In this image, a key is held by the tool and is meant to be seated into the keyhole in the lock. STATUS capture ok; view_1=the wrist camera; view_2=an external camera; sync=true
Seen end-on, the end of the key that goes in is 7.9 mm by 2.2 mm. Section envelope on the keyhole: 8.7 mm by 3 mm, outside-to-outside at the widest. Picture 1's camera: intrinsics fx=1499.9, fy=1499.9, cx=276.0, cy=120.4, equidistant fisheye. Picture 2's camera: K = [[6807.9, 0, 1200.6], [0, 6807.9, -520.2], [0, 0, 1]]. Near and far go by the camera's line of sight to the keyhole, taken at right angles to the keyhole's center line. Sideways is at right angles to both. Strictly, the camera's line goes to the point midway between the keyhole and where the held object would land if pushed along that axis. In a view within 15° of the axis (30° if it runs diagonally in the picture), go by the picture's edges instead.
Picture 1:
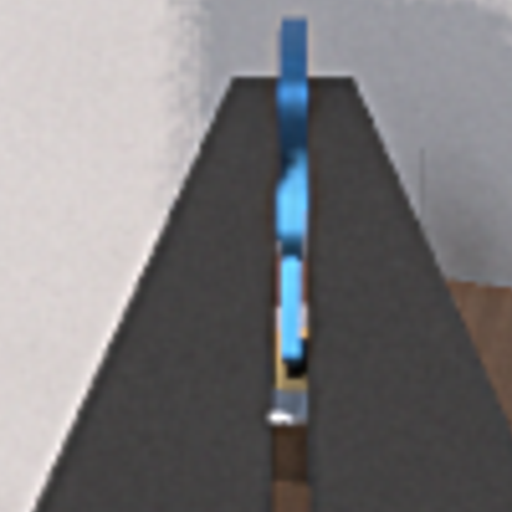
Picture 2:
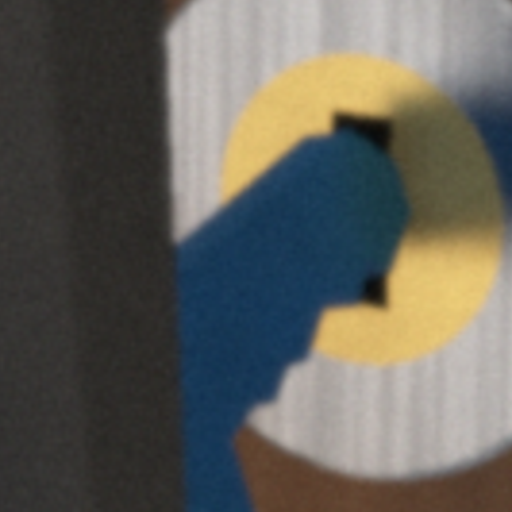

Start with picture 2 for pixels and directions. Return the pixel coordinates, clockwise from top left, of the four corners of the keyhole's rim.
(332, 109), (392, 117), (389, 309), (329, 300)

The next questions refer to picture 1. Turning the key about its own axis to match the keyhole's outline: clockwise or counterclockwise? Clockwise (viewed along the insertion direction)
Clockwise

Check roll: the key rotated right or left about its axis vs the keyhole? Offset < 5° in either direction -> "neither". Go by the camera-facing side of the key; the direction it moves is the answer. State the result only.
Right

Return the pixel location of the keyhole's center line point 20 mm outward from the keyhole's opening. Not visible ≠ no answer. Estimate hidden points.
(302, 238)

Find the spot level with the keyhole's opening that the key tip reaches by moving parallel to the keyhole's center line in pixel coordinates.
(290, 362)

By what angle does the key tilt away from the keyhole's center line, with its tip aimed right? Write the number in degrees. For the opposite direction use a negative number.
0

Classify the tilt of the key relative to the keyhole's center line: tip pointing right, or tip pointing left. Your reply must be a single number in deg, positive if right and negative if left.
0

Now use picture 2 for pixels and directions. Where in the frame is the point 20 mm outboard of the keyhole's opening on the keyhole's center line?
(128, 321)

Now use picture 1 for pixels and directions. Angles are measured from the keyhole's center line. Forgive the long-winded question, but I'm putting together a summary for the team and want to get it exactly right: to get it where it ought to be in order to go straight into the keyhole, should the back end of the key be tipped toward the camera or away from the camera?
Toward

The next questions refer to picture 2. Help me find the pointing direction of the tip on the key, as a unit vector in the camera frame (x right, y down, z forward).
[0.33, -0.30, 0.90]

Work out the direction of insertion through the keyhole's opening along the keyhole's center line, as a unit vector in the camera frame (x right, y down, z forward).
[0.36, -0.13, 0.92]

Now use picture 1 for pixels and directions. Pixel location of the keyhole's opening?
(301, 359)

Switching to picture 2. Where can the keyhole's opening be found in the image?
(361, 209)

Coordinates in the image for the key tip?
(382, 190)

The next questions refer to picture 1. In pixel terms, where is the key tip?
(290, 360)

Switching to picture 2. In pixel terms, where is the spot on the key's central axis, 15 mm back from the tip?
(224, 330)

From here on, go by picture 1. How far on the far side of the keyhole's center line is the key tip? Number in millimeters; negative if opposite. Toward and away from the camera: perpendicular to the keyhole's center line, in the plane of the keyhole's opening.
-0.8

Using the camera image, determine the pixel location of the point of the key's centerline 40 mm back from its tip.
(293, 80)

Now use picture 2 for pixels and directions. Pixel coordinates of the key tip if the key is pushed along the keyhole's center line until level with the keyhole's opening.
(386, 188)

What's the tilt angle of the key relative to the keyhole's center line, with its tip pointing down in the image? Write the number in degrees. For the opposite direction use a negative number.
-9

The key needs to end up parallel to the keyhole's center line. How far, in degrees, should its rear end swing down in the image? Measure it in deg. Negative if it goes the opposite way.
-9
